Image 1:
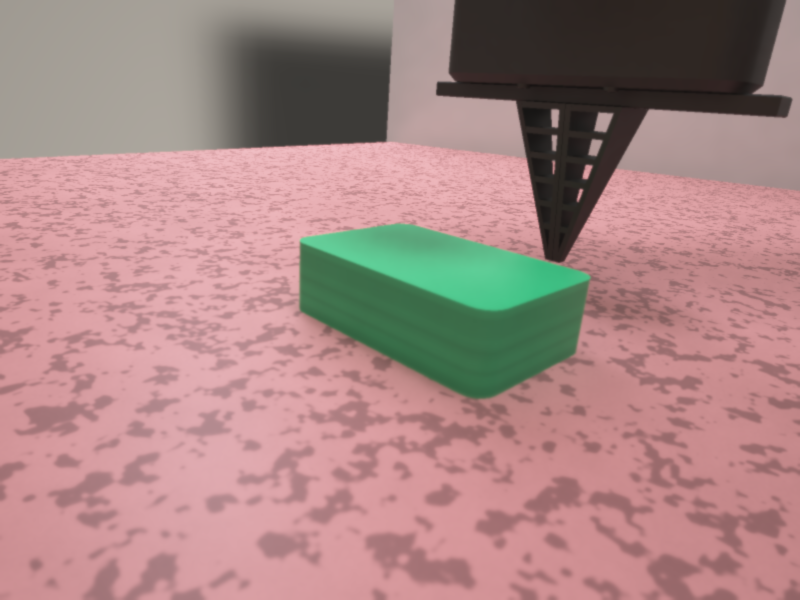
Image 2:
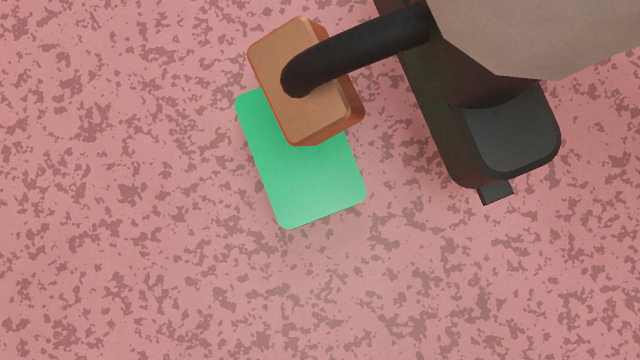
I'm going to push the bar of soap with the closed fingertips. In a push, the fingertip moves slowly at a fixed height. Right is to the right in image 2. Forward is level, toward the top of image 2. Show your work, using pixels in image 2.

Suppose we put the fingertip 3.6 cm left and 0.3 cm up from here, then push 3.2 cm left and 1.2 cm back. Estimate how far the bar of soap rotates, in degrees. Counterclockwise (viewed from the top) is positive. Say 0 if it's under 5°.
Center of mass: [300, 150]
Path: [360, 102] to [304, 123]
Looking along the push, its line passes 1.4 cm right of the center of mass.
Pushing on the right turns it counterclockwise.
Answer: 15
